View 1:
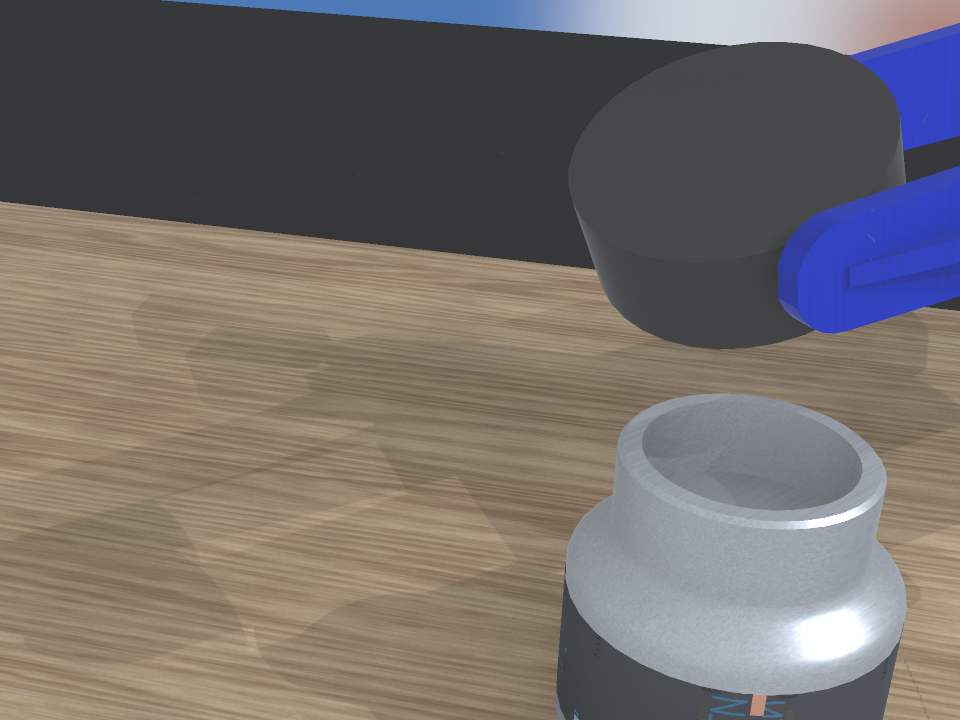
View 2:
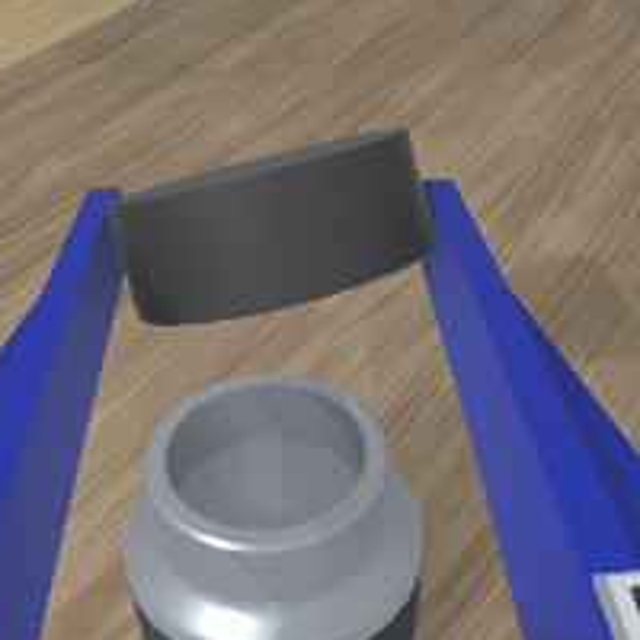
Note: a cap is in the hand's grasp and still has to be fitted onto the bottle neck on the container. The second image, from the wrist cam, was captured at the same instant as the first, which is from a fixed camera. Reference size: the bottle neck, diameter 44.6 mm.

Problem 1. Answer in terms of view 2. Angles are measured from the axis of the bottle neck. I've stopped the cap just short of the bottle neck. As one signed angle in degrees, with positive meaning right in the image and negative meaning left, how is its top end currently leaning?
-10.0°
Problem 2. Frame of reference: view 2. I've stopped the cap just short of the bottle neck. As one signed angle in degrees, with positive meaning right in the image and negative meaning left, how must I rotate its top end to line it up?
10.0°
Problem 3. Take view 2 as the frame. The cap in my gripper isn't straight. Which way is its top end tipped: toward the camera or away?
Away from the camera.
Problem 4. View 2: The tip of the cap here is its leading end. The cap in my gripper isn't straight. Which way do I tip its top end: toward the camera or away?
Toward the camera.
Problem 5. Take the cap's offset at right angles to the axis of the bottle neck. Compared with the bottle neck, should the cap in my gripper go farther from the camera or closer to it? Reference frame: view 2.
It should go closer to the camera.
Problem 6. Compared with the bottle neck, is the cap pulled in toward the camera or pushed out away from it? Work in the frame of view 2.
Pushed out
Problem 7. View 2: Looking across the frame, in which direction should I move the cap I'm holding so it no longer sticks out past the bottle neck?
To the left.
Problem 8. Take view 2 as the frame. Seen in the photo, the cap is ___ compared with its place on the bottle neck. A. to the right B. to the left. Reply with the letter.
A
